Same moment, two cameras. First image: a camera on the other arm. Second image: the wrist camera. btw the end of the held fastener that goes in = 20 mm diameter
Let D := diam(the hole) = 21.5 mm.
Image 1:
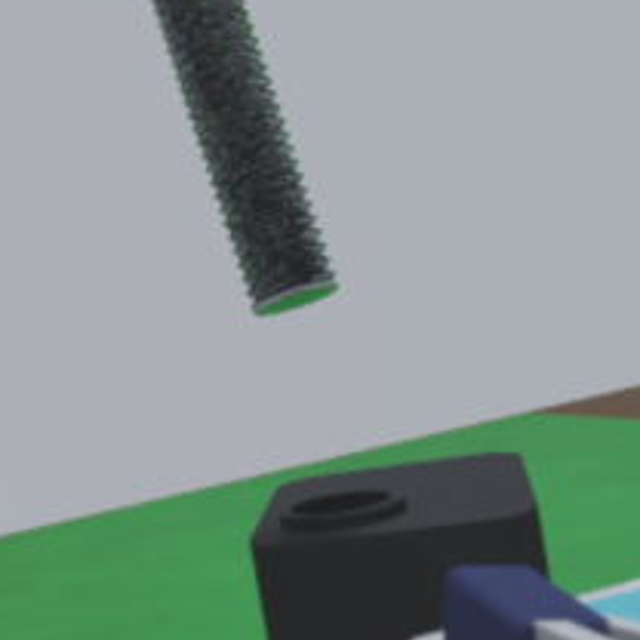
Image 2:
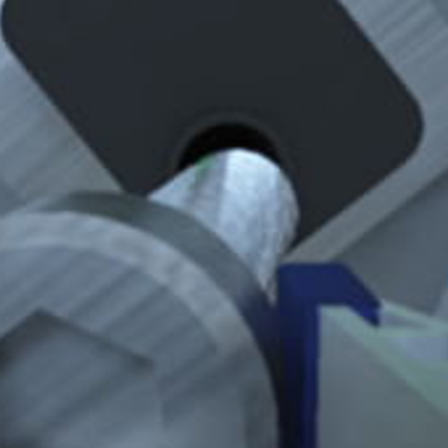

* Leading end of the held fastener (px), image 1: [296, 302]
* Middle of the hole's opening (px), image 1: [340, 502]
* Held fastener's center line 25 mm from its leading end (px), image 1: [261, 194]
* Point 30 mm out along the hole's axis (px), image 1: [316, 365]
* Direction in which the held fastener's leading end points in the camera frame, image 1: [0.27, 0.95, -0.17]
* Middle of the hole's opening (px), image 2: [230, 175]
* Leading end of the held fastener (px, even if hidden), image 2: [237, 208]
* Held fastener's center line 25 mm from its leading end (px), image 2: [216, 233]
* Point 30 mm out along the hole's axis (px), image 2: [251, 204]
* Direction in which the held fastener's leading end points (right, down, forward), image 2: [0.24, -0.06, 0.97]
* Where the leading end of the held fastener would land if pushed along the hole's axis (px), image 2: [208, 165]
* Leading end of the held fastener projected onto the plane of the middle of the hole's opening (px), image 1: [331, 500]

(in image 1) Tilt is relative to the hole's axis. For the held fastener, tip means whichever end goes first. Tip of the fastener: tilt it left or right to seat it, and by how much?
Left by 8°

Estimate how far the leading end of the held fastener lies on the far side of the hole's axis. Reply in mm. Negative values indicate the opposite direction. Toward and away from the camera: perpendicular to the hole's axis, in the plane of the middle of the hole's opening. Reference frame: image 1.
4.4

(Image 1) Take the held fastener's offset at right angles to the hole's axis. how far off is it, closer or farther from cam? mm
farther, 4.4 mm

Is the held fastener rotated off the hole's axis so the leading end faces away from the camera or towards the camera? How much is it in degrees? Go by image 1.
Towards, 12°

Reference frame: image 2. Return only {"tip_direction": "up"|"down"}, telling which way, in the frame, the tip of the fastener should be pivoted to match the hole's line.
{"tip_direction": "up"}
